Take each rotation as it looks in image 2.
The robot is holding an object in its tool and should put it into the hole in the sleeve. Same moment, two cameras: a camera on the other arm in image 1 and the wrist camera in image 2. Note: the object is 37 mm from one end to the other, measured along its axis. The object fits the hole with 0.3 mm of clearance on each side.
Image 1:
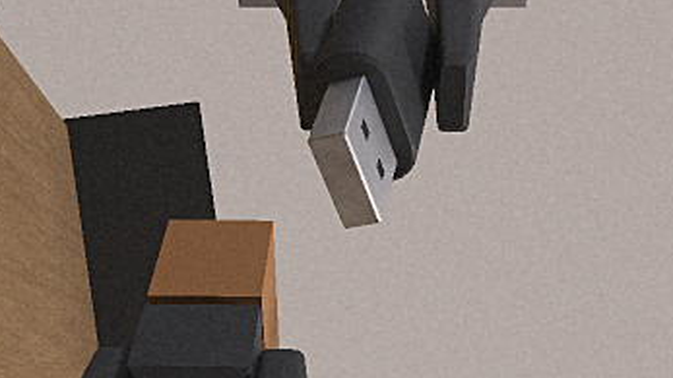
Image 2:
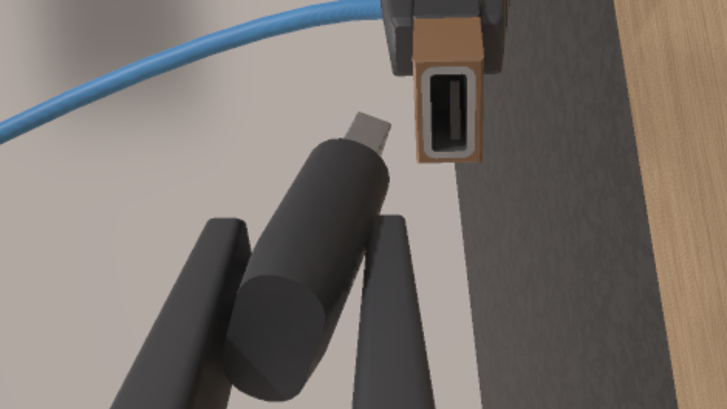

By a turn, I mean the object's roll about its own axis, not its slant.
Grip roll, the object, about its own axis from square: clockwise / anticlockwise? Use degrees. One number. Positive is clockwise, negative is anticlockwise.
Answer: +20

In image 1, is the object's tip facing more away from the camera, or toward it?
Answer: Toward

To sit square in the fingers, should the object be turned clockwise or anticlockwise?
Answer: Anticlockwise
